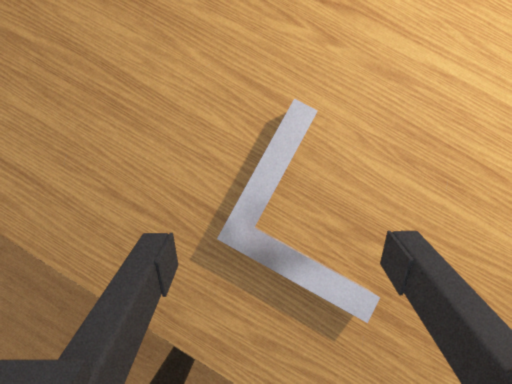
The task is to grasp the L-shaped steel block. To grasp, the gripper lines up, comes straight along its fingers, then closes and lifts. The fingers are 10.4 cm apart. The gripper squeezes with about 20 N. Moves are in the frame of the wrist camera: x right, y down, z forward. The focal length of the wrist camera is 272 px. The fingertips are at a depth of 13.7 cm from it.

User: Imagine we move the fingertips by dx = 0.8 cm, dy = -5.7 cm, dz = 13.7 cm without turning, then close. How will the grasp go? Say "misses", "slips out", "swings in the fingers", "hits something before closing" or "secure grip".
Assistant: swings in the fingers

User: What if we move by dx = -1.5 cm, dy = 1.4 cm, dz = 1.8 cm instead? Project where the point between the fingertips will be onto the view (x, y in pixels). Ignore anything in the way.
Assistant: [250, 265]

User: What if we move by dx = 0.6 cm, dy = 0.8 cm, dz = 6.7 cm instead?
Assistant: [279, 240]

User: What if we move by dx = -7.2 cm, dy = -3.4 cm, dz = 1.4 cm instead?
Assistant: [147, 181]

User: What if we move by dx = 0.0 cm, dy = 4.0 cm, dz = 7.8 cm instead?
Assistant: [270, 278]

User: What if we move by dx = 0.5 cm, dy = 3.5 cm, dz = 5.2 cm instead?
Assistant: [280, 283]

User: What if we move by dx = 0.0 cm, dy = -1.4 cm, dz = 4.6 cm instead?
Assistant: [273, 213]

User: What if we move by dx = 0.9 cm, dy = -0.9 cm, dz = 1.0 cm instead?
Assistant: [295, 227]

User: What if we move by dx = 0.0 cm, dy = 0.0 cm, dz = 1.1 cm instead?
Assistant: [277, 243]
